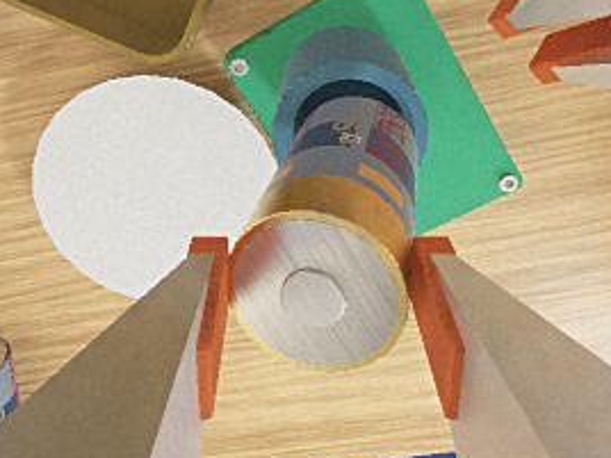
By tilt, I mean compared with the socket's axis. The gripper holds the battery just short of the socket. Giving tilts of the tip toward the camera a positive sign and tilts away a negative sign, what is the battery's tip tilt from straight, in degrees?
-2°
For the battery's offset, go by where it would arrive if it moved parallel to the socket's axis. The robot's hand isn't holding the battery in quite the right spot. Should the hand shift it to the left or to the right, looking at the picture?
It should shift it to the left.
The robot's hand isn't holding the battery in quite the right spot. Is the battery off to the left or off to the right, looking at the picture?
It's off to the right.
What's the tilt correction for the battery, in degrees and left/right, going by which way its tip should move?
10° left
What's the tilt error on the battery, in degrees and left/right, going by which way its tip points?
10° right
